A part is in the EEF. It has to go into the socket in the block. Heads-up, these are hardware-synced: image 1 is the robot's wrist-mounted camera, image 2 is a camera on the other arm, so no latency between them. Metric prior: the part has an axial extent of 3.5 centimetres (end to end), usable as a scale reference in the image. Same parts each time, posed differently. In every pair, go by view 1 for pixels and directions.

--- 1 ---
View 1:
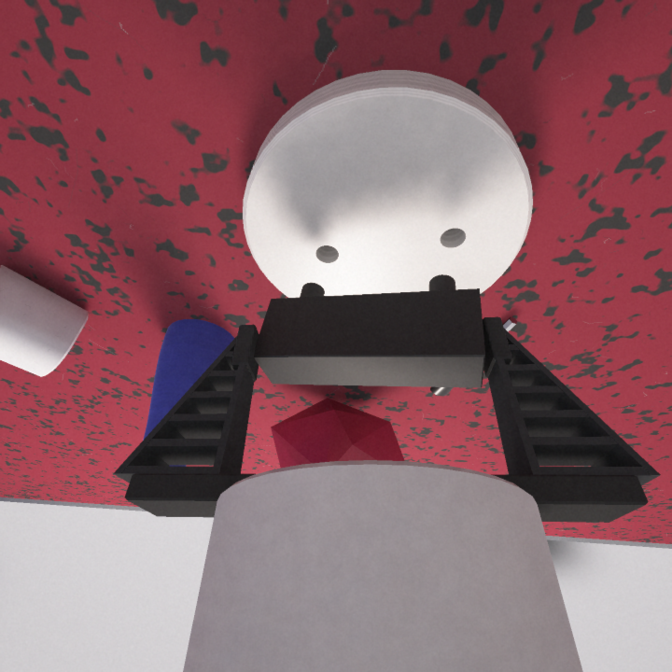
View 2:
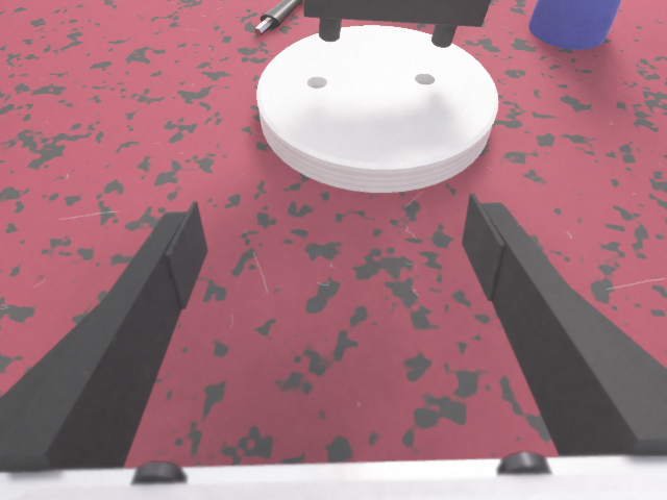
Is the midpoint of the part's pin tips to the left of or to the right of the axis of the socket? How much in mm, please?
left, 4.7 mm
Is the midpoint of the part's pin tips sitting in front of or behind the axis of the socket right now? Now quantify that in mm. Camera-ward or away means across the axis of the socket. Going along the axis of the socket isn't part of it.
behind, 4.6 mm
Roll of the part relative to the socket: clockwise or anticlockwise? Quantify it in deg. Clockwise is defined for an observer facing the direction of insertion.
anticlockwise, 1°
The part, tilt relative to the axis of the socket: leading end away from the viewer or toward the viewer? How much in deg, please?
0°
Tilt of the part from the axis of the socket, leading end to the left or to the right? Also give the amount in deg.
right, 5°
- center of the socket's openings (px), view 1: (387, 246)
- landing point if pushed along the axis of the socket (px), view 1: (375, 256)

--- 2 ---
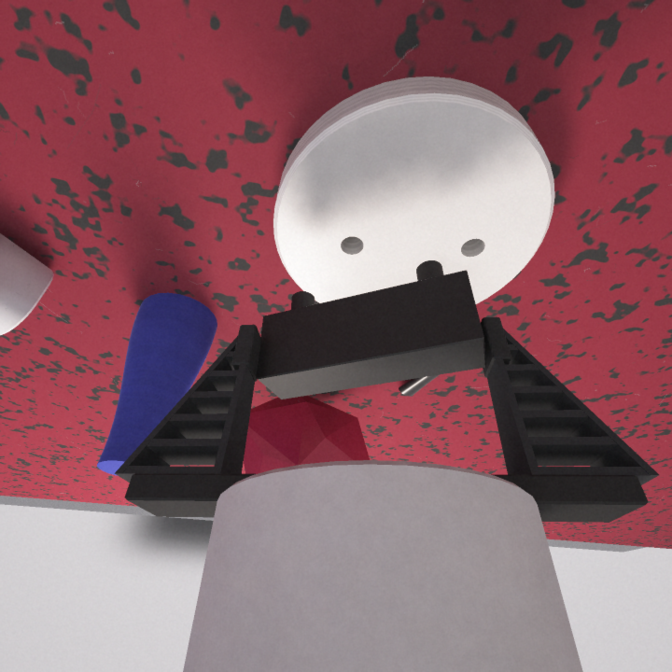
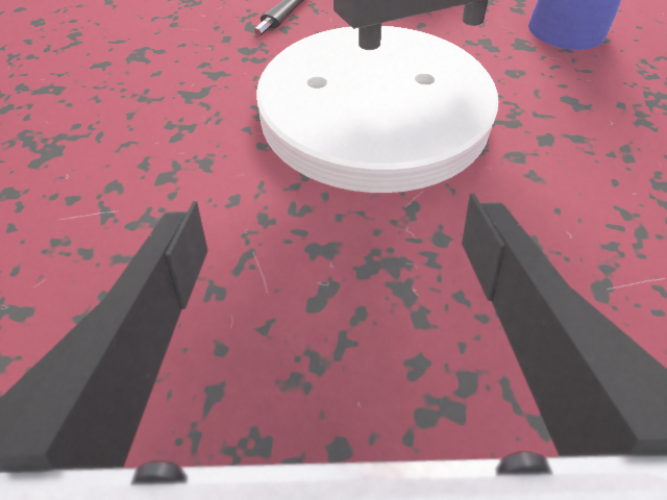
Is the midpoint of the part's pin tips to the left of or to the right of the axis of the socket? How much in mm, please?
left, 18.6 mm
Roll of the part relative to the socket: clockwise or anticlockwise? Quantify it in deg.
anticlockwise, 20°
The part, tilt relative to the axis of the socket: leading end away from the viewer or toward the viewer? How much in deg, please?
toward, 5°
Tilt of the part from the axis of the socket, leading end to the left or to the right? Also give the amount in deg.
left, 1°
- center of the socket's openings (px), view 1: (412, 246)
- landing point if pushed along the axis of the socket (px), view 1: (362, 247)

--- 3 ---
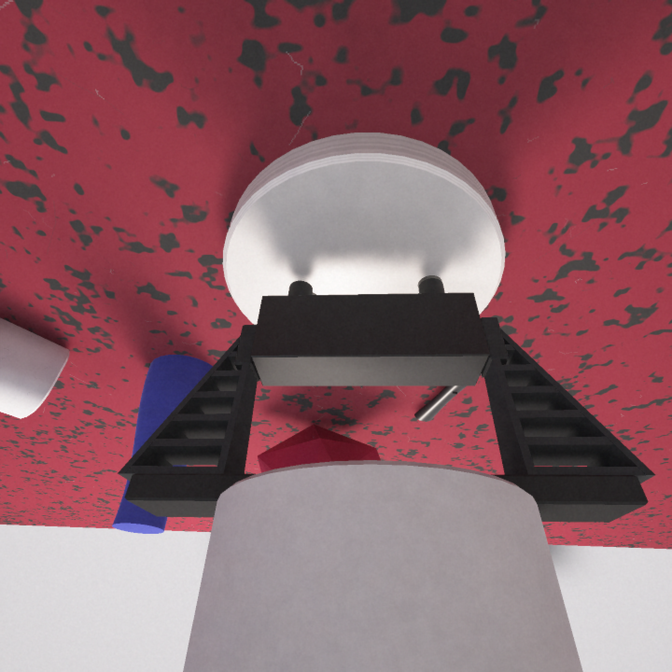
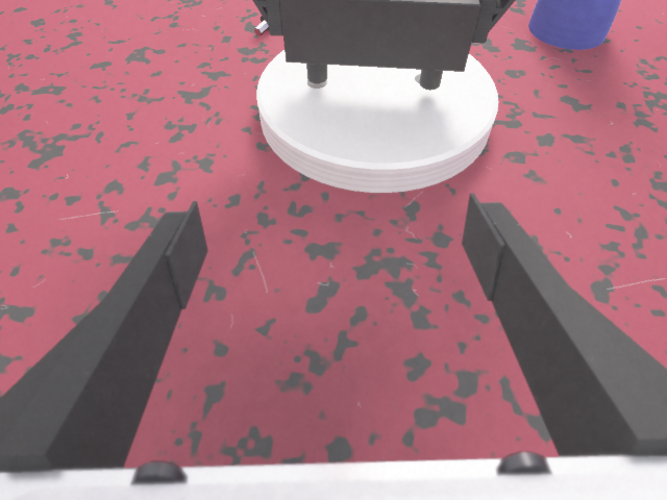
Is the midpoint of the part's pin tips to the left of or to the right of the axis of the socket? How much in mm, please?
left, 0.7 mm
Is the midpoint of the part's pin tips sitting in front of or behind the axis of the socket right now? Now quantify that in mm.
in front, 6.3 mm
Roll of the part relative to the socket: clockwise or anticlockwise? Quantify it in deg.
clockwise, 9°
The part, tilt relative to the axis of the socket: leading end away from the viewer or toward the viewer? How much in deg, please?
0°
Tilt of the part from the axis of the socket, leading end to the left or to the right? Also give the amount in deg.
0°
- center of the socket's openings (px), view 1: (367, 291)
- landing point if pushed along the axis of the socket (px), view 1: (365, 279)

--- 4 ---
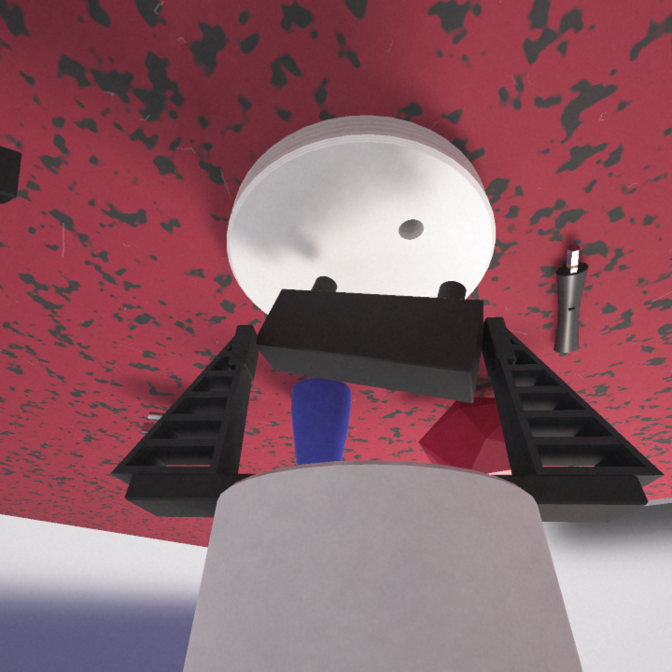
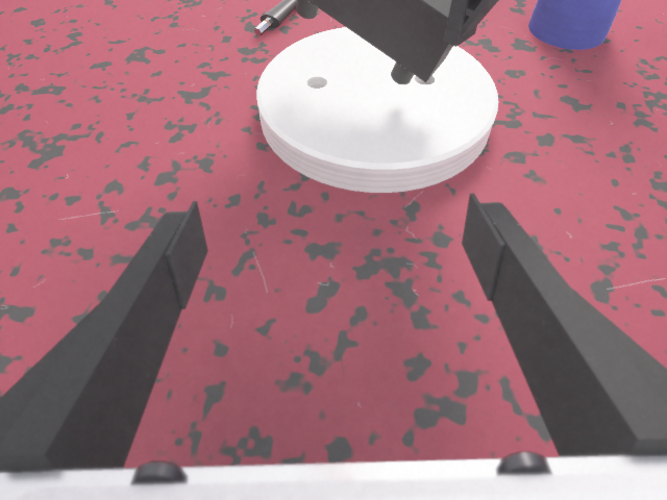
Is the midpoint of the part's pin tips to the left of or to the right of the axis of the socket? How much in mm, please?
right, 6.2 mm
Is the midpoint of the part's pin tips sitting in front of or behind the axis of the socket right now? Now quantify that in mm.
in front, 5.2 mm
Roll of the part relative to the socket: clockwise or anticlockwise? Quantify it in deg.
clockwise, 34°
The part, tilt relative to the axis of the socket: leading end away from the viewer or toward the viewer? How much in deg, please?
toward, 1°
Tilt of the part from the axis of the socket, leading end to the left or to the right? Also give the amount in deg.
right, 19°
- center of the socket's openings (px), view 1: (366, 267)
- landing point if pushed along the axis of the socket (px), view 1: (382, 255)

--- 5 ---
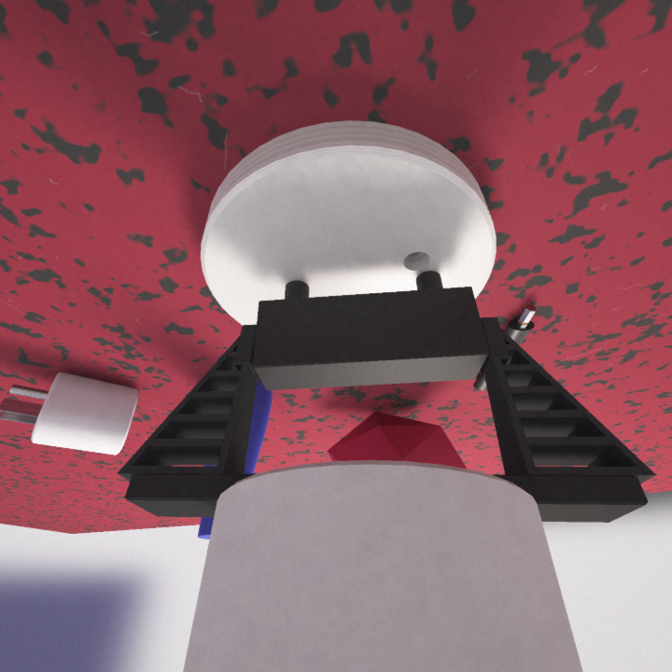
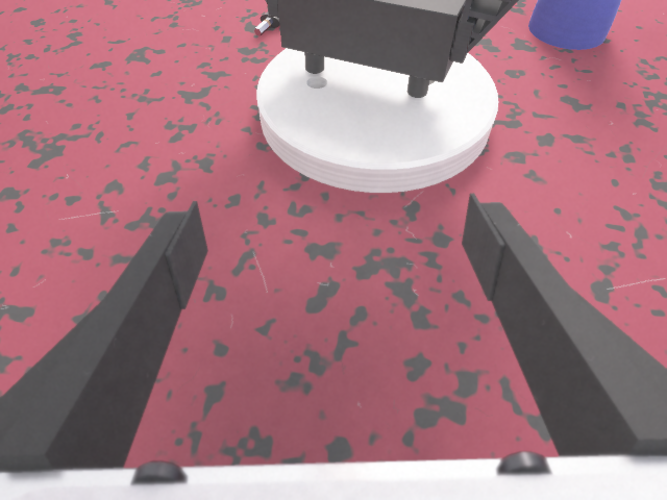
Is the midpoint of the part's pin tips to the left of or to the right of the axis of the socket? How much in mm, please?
right, 2.2 mm
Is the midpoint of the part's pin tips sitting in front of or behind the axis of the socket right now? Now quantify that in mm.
in front, 2.2 mm
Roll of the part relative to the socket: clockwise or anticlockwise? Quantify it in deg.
clockwise, 26°
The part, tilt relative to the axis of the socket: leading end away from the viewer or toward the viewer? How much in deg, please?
toward, 2°
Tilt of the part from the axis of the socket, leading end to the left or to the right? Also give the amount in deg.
0°
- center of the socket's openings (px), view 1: (355, 285)
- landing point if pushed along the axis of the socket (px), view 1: (361, 280)
